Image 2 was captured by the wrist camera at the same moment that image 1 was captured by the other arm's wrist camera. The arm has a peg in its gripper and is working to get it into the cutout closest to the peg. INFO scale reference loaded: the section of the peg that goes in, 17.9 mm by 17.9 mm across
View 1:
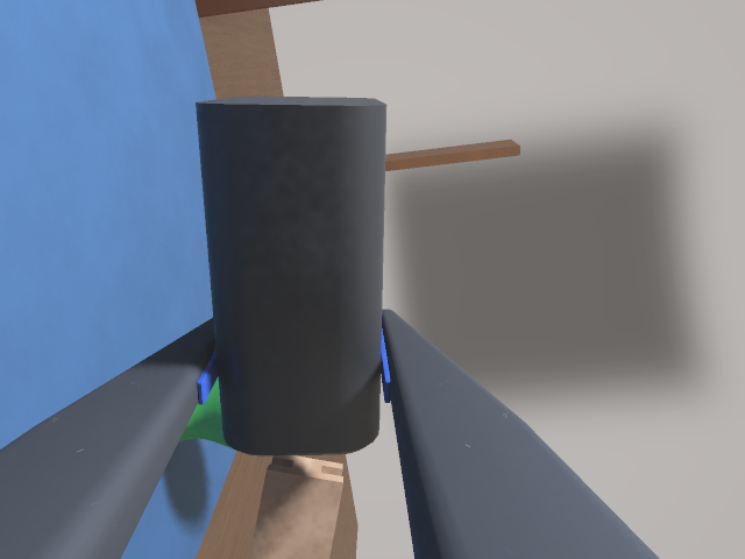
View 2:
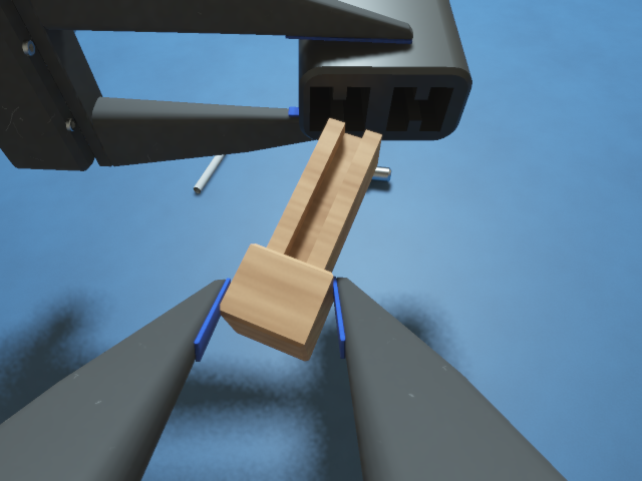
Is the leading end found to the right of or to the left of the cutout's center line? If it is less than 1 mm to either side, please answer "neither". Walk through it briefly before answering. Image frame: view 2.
Leading end at (354, 142), cutout at (338, 110)
Gap along the axis ≈ 15.7 mm
Pushed straight in, it lands at (351, 109)
Its miss has a component of 13.2 px right
Scale that way ≈ 2.84 px/mm
Offset = 13.2 / 2.84 = 4.6 mm
Answer: right
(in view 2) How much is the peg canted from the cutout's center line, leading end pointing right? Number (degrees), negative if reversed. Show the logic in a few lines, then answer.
Leading end at (354, 142)
50 mm back along its center line: (295, 273)
If it were straight, that would be at (365, 273)
The difference has a component of 71.9 px left
At about 3.45 px/mm, that's 71.9 / 3.45 = 20.8 mm
Its back end leans asin(20.8 / 50) = 25° that way, so its leading end points right
Answer: 25
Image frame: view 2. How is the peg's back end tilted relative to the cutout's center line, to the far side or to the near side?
far side
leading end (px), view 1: (307, 466)
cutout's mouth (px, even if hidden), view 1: (303, 421)
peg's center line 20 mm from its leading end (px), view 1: (291, 549)
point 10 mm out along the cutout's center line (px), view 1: (304, 458)
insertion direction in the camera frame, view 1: [0.02, -0.95, -0.33]
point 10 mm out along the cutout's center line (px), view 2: (339, 130)
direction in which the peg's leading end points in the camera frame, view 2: [0.38, -0.86, 0.35]
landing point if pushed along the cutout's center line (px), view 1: (305, 410)
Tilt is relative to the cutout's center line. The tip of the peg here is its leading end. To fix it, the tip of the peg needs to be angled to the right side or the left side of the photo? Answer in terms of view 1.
It needs to be angled to the left side.
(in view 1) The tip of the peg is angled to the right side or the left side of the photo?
It is angled to the right side.
